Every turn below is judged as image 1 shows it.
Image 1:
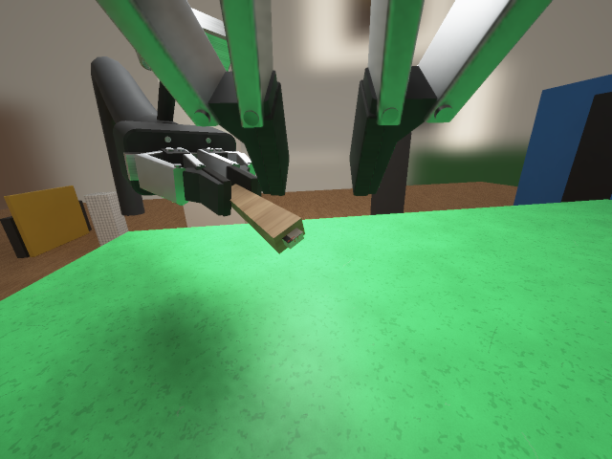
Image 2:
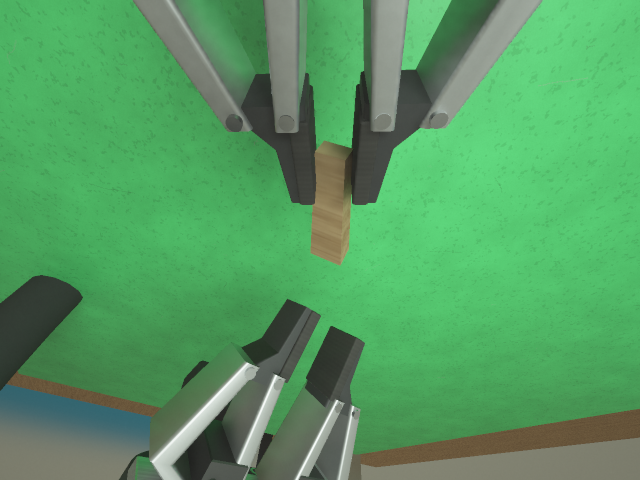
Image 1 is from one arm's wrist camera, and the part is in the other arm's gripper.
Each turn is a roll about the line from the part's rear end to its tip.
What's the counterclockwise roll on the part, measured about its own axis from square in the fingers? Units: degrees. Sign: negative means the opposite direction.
24
